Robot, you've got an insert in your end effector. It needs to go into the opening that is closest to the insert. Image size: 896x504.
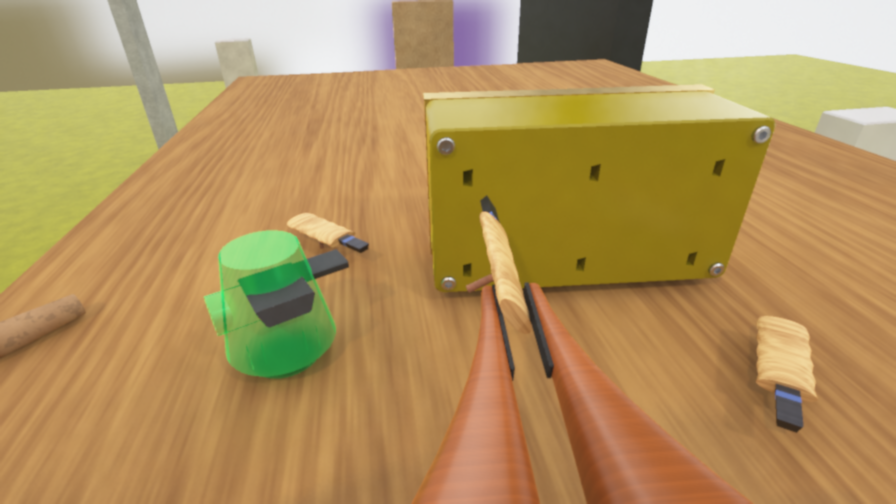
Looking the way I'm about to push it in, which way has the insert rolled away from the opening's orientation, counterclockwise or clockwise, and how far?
Counterclockwise, 30°.
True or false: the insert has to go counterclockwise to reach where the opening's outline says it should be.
False.
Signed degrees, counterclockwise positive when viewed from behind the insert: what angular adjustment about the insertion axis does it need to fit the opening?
-30
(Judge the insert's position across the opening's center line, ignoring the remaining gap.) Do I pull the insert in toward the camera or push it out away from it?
Pull it in toward the camera, 1.3 mm.
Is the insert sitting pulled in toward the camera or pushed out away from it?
Pushed out away from the camera, 1.3 mm.
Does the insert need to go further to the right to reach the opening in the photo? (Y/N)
N
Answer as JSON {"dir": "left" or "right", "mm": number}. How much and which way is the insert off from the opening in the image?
{"dir": "right", "mm": 3.7}
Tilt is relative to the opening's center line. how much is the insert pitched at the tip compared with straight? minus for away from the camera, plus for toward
+7°
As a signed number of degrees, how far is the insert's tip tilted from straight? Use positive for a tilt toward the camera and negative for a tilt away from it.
+7°
